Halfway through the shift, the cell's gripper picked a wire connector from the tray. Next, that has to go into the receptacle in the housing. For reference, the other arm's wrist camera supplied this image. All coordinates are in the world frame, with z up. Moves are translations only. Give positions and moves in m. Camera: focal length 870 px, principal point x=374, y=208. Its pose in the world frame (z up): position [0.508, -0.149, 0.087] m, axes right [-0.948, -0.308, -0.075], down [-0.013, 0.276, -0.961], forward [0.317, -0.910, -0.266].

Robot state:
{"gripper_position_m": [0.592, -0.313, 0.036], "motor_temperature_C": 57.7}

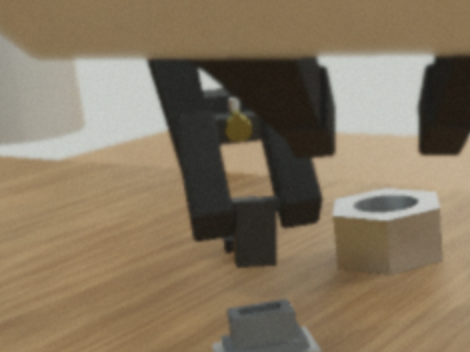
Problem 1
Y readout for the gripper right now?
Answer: -0.313
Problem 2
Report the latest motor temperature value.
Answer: 57.7 C
